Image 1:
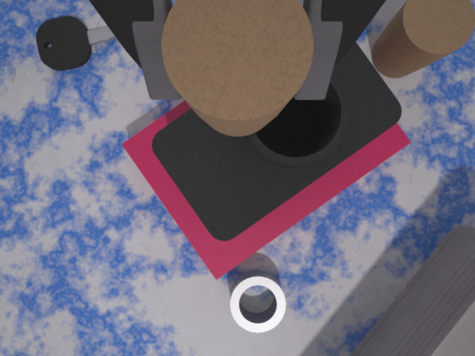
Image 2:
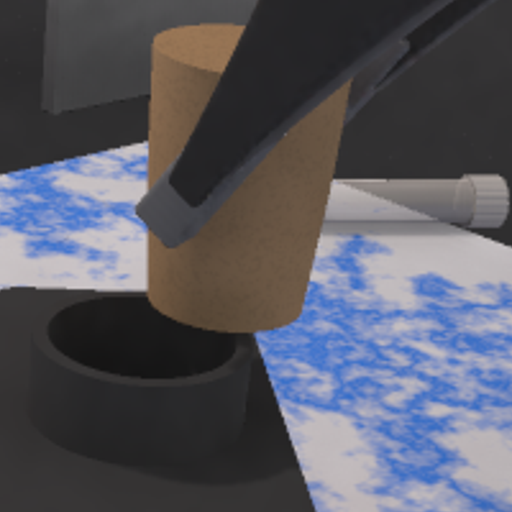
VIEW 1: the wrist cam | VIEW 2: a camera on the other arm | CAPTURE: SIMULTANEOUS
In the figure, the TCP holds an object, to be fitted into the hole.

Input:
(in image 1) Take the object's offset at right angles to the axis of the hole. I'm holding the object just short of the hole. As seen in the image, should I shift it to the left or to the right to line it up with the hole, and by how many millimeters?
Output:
To the right, 18.6 mm
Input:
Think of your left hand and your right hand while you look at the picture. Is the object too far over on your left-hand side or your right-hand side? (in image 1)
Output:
It's too far over on the left-hand side.
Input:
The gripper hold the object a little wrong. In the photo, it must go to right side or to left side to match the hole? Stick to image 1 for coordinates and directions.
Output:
Right side
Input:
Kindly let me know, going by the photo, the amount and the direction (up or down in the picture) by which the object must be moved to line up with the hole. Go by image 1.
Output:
Down, 4.5 mm
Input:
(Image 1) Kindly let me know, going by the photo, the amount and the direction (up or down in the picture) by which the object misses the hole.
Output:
Up, 4.5 mm
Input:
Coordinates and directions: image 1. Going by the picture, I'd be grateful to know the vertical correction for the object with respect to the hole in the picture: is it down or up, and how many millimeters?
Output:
Down, 4.5 mm
